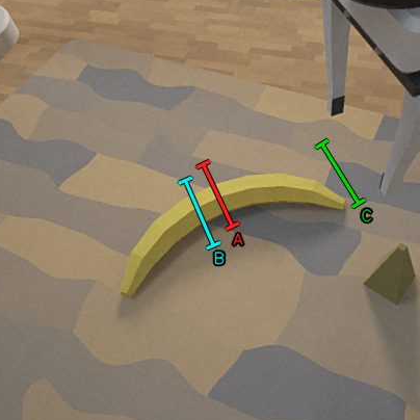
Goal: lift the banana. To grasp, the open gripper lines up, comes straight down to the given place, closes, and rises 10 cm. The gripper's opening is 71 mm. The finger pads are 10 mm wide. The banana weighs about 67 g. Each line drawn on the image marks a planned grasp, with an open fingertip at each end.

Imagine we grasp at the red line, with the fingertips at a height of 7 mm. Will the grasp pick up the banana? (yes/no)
yes
